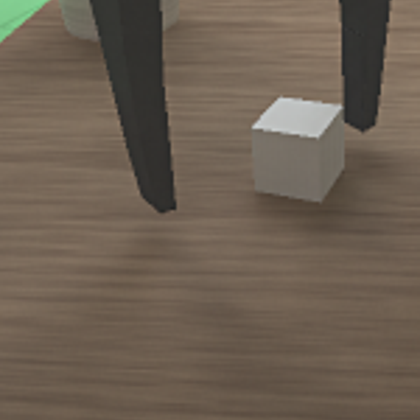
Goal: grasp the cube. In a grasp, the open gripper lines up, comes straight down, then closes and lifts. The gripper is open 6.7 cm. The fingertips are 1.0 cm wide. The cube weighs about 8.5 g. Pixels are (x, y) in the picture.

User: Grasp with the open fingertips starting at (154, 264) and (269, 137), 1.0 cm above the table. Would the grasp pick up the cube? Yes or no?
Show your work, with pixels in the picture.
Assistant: Way in: a finger hits the cube at (270, 107).
Answer: No
